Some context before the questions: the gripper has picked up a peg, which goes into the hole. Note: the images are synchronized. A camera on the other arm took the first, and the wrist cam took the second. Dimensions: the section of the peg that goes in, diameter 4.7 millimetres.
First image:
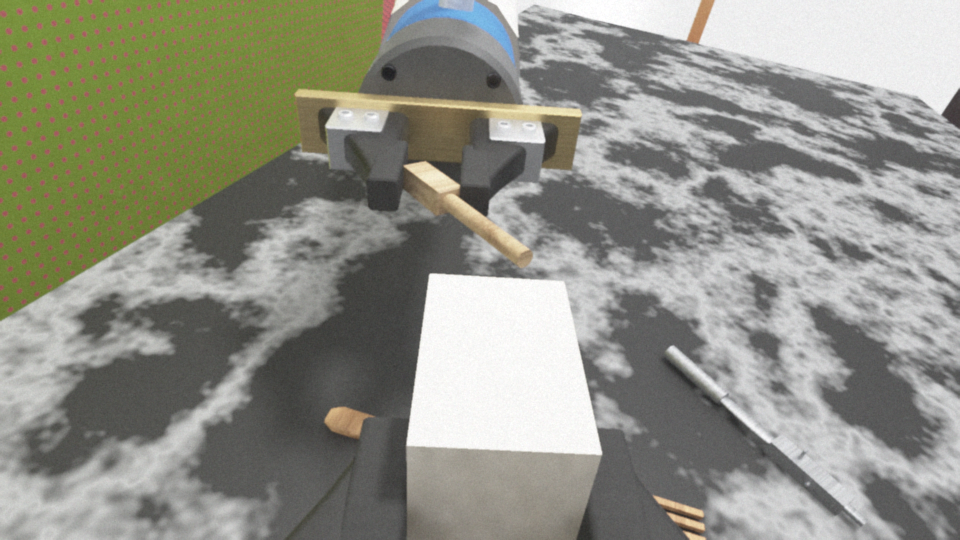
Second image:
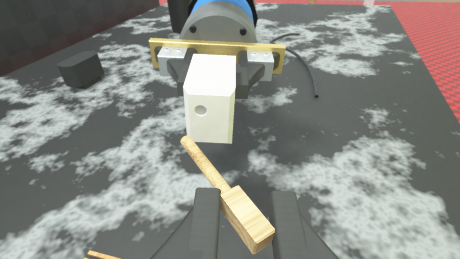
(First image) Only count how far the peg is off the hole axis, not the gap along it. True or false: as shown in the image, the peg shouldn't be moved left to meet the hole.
False

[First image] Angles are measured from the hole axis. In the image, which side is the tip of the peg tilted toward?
Right

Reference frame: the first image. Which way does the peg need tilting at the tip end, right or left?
Left

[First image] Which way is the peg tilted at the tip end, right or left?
Right

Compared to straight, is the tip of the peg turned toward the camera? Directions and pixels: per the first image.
No

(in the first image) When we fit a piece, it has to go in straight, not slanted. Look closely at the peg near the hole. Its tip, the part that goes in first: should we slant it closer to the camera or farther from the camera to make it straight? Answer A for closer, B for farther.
A
